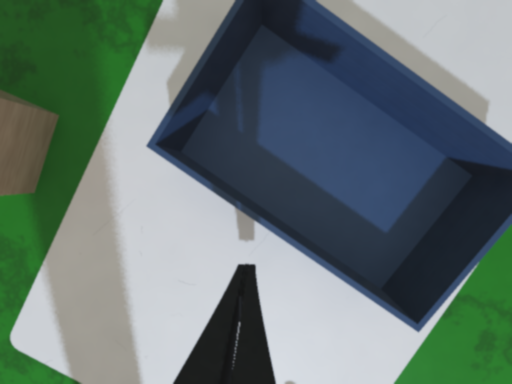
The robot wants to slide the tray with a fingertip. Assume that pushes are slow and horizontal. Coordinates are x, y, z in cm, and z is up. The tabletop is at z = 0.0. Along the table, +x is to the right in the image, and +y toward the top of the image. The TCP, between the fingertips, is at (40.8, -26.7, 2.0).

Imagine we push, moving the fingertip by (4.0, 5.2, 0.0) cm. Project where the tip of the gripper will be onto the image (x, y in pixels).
(303, 203)

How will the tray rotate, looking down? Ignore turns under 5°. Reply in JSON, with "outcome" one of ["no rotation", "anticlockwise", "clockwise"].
{"outcome": "no rotation"}

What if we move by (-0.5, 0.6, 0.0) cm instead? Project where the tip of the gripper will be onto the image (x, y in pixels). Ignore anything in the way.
(240, 266)
